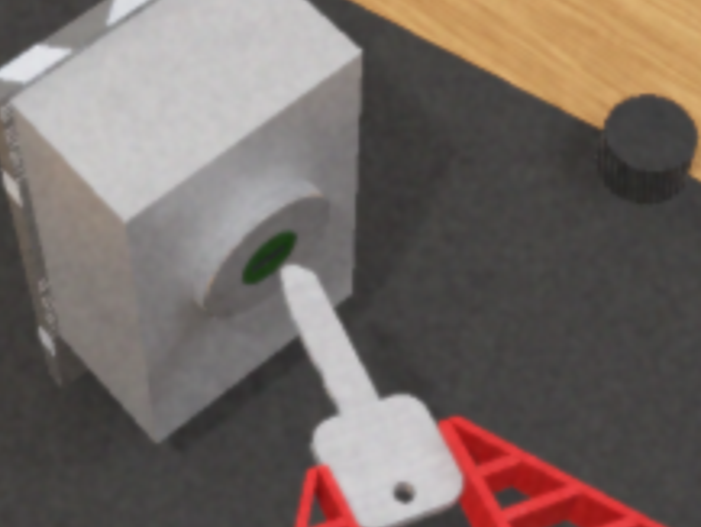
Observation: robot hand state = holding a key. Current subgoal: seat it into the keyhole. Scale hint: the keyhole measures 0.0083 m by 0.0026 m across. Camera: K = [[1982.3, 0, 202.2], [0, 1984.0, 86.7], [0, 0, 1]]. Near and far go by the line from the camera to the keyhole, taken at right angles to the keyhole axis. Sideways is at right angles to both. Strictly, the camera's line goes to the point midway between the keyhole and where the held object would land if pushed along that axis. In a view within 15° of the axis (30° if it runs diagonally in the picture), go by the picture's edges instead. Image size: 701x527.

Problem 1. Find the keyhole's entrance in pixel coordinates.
(269, 257)
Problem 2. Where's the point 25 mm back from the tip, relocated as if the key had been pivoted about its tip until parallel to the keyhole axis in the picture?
(382, 365)
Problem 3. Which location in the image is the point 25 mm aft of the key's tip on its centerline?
(346, 386)
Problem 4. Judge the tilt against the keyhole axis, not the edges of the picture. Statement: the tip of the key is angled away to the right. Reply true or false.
true
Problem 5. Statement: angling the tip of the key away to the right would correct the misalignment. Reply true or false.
false
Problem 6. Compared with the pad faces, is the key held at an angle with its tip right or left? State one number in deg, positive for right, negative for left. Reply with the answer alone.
0
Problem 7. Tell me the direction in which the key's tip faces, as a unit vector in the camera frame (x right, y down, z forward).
[-0.39, -0.75, 0.53]
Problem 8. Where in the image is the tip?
(287, 268)
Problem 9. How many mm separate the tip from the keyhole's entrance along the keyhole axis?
10 mm
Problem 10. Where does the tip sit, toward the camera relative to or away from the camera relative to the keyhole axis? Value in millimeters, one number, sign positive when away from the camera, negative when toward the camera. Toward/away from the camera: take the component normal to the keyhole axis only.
-14
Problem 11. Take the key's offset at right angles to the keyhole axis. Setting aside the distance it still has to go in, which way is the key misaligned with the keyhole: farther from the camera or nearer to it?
Nearer
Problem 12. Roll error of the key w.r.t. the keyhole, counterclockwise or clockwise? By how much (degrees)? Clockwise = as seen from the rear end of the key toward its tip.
Can't tell exactly from this view: probably between 20° clockwise and 15° counterclockwise. I'd look again from closer, or from another side.
